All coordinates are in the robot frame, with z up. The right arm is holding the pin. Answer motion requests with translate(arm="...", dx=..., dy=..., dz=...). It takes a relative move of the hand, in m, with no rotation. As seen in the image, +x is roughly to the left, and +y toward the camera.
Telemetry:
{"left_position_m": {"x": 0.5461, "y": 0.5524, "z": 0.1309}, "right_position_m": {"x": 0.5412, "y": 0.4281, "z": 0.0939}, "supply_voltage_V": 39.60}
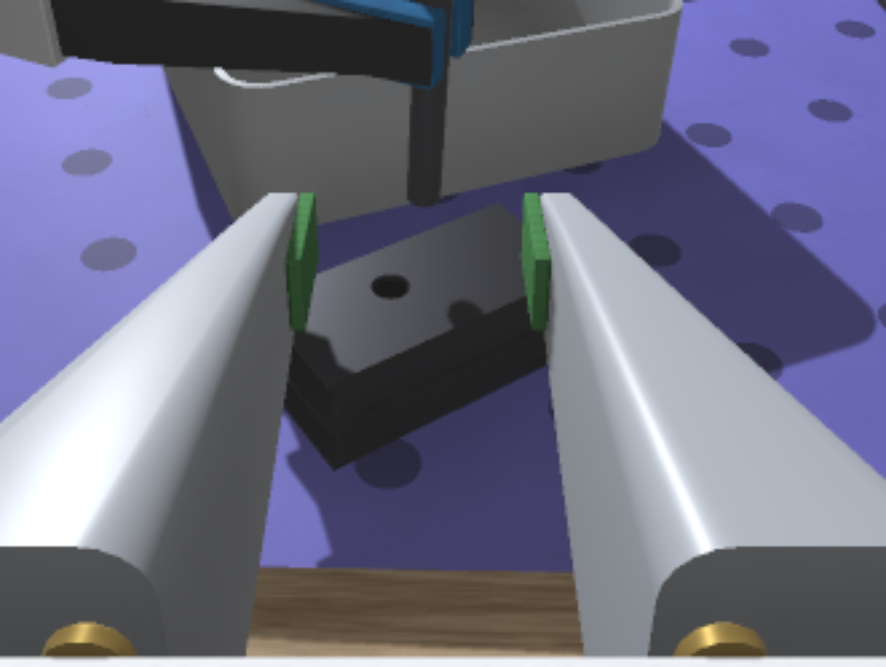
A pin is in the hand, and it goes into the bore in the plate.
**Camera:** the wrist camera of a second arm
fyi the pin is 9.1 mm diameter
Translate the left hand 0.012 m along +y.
translate(arm="left", dx=0.0000, dy=0.0120, dz=0.0000)
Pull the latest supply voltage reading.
39.60 V
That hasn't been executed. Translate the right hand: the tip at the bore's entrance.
translate(arm="right", dx=0.0077, dy=0.0197, dz=-0.0139)
